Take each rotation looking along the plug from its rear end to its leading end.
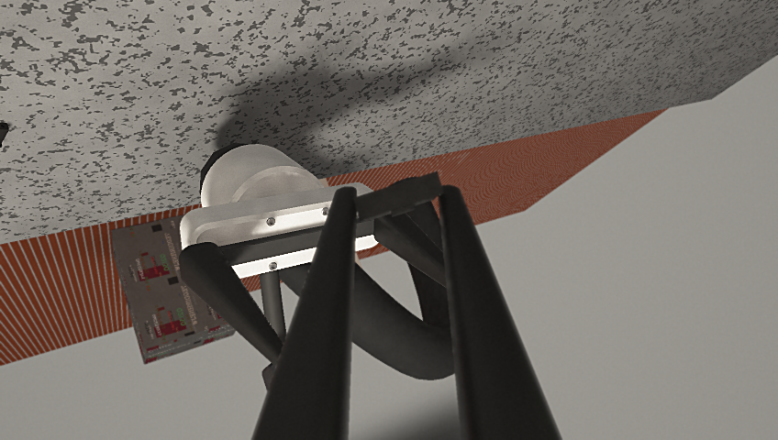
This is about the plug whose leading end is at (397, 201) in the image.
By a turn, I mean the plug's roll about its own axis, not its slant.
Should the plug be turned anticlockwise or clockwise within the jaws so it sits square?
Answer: clockwise

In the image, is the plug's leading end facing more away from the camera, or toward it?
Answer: away

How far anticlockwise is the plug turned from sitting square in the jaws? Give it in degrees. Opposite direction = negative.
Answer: +17
